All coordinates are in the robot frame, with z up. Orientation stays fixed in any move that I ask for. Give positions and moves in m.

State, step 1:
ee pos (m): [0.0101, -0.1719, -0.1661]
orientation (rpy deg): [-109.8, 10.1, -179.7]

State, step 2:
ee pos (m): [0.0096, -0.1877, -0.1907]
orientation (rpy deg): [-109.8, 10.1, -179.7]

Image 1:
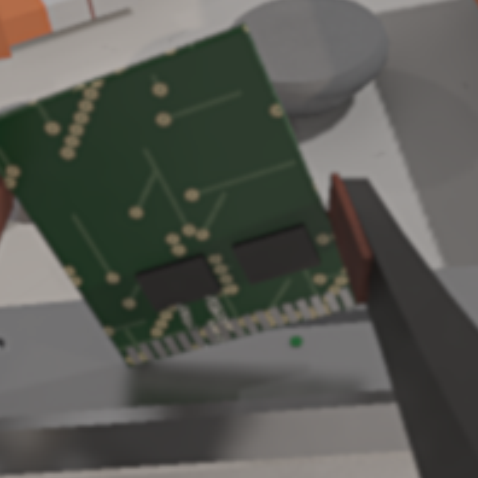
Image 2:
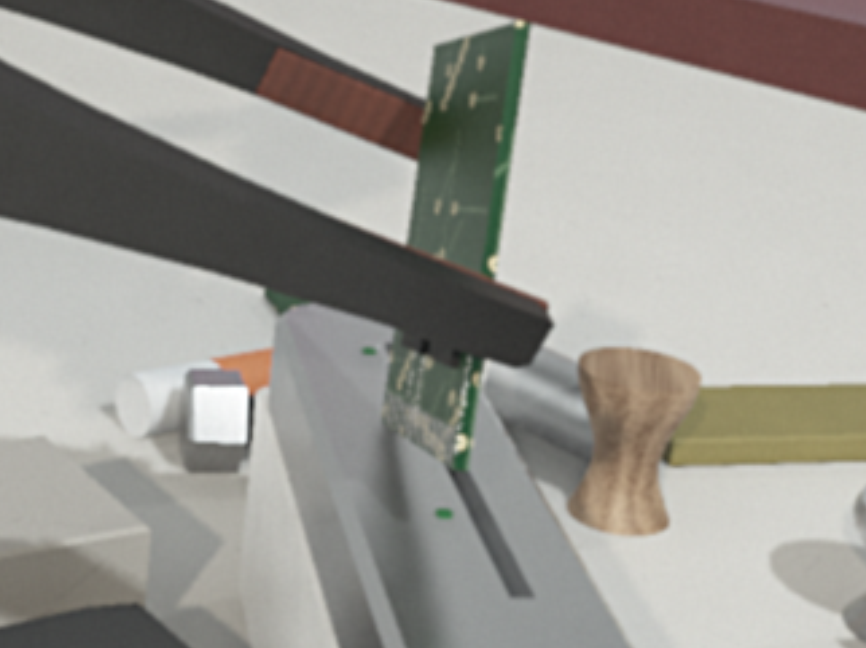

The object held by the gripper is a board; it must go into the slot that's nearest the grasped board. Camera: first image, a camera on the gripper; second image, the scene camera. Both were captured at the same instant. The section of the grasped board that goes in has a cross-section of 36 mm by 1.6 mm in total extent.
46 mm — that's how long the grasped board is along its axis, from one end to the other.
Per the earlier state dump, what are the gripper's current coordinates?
[0.0096, -0.1877, -0.1907]
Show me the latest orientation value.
[-109.8, 10.1, -179.7]
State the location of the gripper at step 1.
[0.0101, -0.1719, -0.1661]
